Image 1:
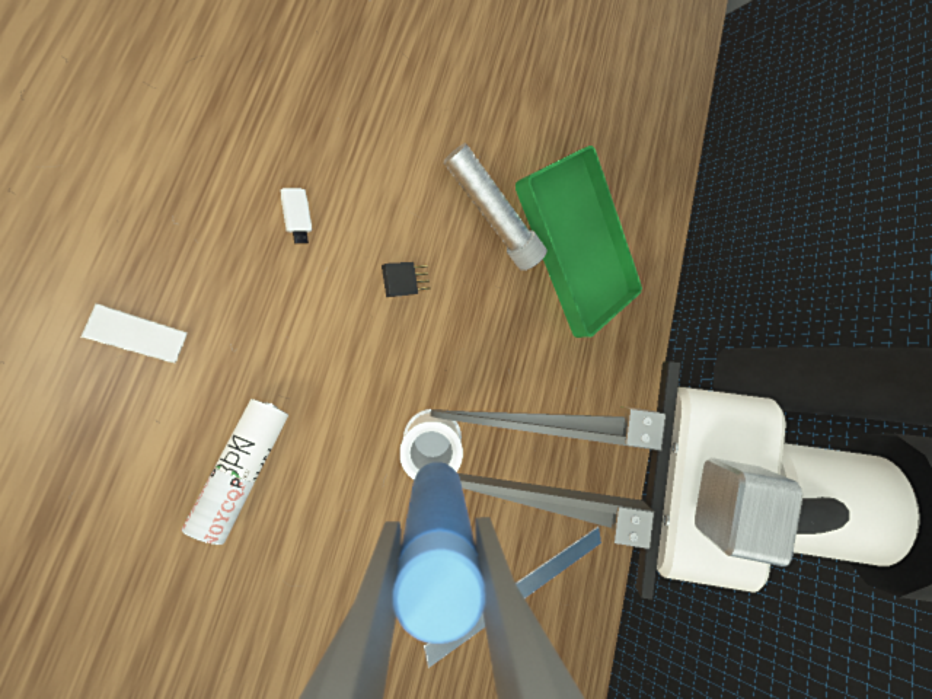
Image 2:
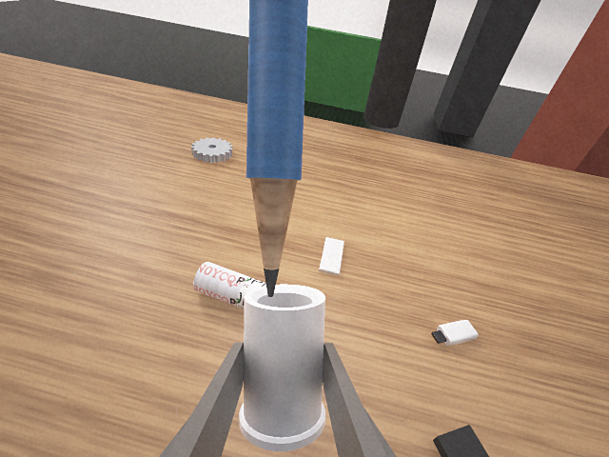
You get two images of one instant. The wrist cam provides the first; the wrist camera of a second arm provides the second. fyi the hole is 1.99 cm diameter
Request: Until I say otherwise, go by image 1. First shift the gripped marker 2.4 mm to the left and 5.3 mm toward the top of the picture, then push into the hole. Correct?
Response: Yes. It's already straight, so go ahead.
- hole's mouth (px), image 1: (431, 453)
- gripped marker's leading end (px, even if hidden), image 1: (436, 465)
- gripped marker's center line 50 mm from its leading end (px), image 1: (437, 492)
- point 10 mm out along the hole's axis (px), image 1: (431, 457)
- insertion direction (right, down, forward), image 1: [-0.06, 0.02, 1.00]
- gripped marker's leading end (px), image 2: (270, 296)
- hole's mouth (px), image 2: (285, 295)
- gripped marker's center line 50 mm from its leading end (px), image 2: (274, 149)
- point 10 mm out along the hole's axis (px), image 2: (285, 268)
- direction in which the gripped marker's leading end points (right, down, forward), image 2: [-0.04, 0.99, 0.12]
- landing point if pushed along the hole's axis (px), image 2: (270, 298)
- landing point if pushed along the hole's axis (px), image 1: (436, 464)
